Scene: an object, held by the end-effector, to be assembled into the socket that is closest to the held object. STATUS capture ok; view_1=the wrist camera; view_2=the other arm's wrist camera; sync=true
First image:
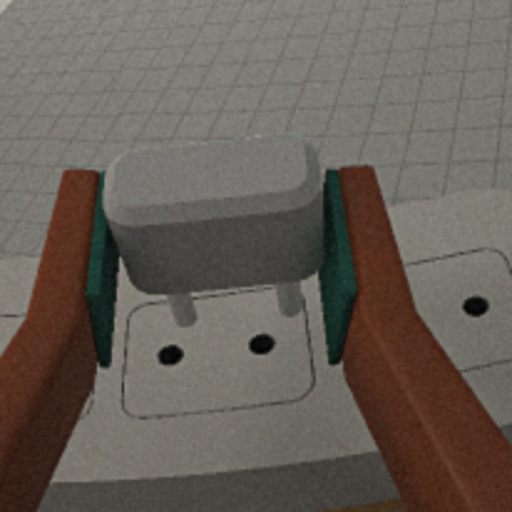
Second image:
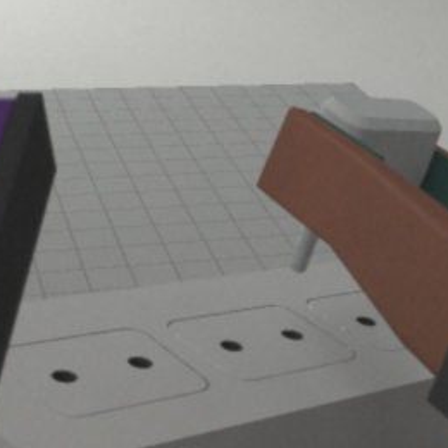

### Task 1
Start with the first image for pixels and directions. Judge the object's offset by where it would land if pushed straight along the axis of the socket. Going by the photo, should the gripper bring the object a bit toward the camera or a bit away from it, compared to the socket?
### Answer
A bit away from the camera, 9 mm.
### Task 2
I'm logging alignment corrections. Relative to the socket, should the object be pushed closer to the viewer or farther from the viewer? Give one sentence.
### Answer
It should be pushed farther from the viewer.
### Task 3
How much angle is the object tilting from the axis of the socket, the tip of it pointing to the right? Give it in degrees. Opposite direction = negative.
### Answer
-0.8
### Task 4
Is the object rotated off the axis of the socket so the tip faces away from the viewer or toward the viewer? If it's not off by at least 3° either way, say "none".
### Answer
Away
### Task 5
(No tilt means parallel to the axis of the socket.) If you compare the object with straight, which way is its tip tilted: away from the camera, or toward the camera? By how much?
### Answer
Away from the camera, 9.1 degrees
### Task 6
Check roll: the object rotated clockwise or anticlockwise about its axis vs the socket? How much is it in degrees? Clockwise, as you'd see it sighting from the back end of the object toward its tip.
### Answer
0.9° clockwise
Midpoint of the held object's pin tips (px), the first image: [238, 313]
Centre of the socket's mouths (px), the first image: [215, 350]
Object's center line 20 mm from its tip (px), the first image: [225, 252]
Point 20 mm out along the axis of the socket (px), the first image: [198, 288]
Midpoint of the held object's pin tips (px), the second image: [326, 266]
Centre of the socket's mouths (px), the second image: [262, 340]
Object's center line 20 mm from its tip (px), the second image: [355, 190]
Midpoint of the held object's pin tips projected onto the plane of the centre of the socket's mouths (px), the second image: [307, 351]
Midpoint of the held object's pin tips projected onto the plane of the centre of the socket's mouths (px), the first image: [253, 377]
